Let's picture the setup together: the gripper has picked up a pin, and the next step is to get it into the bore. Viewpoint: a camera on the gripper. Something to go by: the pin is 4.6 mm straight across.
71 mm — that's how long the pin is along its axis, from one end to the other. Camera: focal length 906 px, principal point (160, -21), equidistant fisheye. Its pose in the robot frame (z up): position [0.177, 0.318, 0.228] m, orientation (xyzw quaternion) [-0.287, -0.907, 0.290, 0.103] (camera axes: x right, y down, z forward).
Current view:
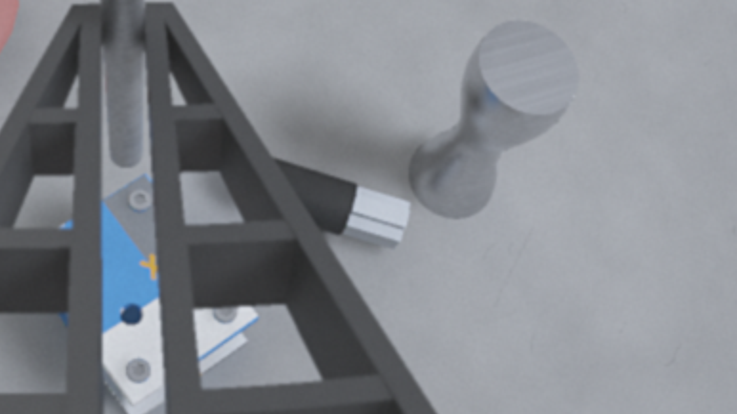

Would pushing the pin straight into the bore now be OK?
Yes. It's lined up and straight, so slide it straight in.
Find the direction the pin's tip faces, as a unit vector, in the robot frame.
[0.00, 0.00, -1.00]
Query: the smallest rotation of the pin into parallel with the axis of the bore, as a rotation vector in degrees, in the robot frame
[0, 0, 0]
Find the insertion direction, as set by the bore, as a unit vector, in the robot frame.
[0.00, 0.00, -1.00]
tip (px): (126, 153)
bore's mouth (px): (131, 314)
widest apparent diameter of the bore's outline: 23 px
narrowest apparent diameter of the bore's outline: 22 px
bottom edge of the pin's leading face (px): (125, 169)
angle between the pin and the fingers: 67°
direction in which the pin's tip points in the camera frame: [-0.02, 0.59, 0.81]
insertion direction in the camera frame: [-0.02, 0.59, 0.81]
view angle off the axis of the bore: 15°
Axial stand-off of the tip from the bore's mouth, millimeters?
Unclear when looking along the axis: about 70 to 92 mm. A side view would settle it.
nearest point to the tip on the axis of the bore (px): (125, 155)
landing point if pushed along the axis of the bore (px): (131, 313)
